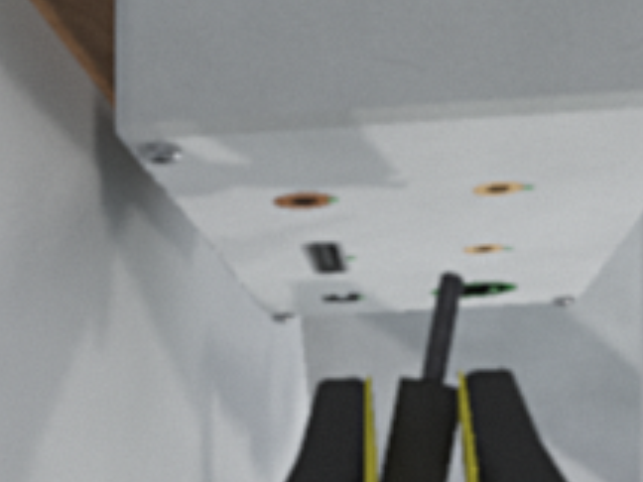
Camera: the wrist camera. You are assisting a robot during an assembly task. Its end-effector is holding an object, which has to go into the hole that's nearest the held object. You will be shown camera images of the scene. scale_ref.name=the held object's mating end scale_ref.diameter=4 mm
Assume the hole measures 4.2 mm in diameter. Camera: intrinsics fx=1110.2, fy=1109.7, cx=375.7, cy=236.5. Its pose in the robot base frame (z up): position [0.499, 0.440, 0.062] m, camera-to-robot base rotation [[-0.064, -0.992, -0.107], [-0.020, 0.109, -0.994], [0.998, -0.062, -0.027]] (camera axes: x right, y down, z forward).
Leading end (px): [452, 273]
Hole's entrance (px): [497, 188]
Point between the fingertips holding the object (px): [417, 415]
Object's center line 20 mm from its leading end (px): [429, 396]
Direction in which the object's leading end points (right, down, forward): [0.20, -0.95, 0.23]
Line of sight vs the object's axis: 78°
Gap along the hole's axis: 14 mm
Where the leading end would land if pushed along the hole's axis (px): [446, 190]
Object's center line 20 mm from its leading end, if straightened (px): [461, 399]
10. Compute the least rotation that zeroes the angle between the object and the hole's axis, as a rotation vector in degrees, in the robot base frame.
[5, 14, 1]
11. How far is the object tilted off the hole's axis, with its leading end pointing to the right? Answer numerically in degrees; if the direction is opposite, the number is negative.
14
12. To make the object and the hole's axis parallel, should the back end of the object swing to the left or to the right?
Right
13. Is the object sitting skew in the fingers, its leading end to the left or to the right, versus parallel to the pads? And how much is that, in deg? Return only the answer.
Right, 14°
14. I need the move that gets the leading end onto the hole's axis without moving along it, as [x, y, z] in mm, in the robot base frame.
[-0.3, -0.8, 8.4]
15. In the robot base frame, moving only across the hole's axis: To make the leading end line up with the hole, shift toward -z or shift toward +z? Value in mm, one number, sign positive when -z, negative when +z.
-8
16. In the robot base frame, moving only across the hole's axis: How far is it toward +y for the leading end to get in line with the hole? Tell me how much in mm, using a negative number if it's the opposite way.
-1
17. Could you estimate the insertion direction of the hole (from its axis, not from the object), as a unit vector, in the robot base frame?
[0.94, -0.34, 0.00]
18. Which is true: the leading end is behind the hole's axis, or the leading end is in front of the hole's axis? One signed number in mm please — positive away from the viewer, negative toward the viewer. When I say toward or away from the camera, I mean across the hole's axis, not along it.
-1
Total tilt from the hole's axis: 14°
